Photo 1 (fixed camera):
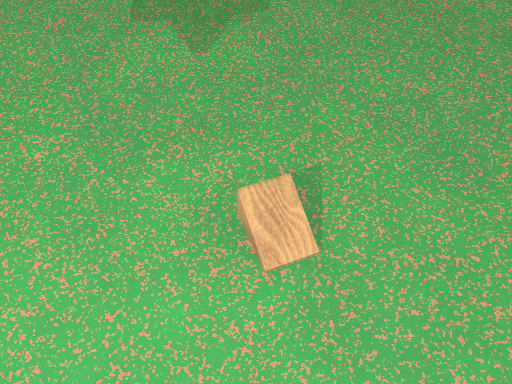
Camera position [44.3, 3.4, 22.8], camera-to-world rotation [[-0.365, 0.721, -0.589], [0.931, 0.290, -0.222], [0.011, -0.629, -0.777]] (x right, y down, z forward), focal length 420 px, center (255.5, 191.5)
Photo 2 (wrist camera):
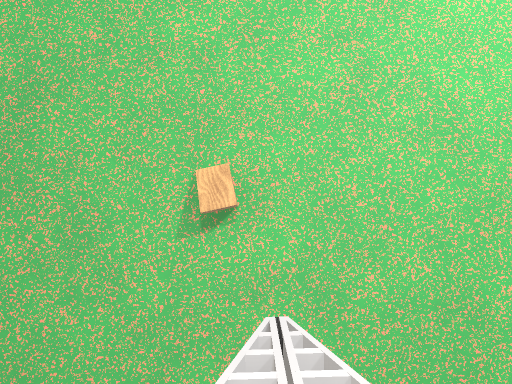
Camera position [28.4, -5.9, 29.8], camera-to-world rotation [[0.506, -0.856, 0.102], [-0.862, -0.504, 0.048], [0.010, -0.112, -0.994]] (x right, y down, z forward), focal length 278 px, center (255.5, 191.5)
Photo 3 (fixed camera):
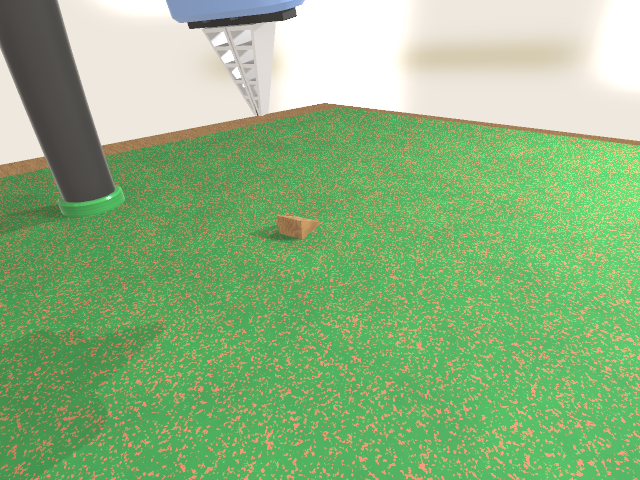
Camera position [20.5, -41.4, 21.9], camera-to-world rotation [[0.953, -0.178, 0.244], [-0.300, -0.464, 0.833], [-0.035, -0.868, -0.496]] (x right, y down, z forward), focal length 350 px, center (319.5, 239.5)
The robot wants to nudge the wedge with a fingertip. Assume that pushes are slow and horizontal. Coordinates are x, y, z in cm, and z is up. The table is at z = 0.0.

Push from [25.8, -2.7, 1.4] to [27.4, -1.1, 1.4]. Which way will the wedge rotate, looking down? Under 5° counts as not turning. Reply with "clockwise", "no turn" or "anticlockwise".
clockwise
